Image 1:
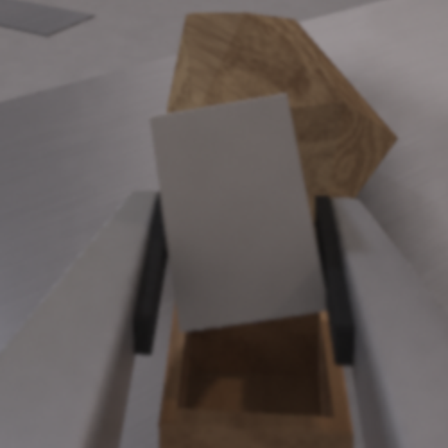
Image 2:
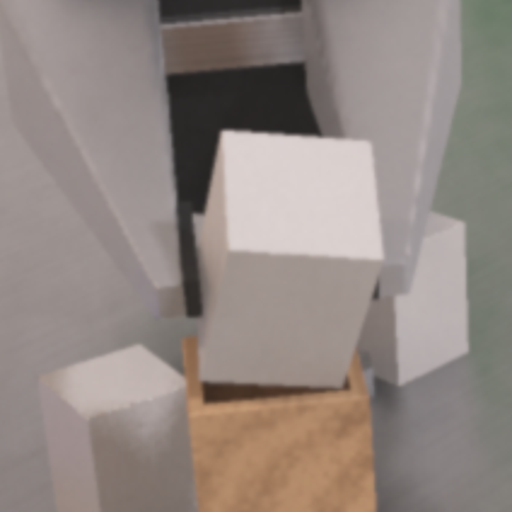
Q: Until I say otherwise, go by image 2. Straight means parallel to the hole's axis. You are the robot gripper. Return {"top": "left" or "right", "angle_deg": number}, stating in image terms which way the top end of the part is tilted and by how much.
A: {"top": "right", "angle_deg": 12}
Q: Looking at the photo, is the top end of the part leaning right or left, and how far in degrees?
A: Right, 12°
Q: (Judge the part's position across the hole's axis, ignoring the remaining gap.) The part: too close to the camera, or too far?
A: Too close
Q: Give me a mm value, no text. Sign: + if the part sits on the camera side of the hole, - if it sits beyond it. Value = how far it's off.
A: 1.5
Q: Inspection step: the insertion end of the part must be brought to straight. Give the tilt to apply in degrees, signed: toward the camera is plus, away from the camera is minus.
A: 29°
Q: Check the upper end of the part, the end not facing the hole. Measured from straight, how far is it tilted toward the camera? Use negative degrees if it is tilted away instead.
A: 29°
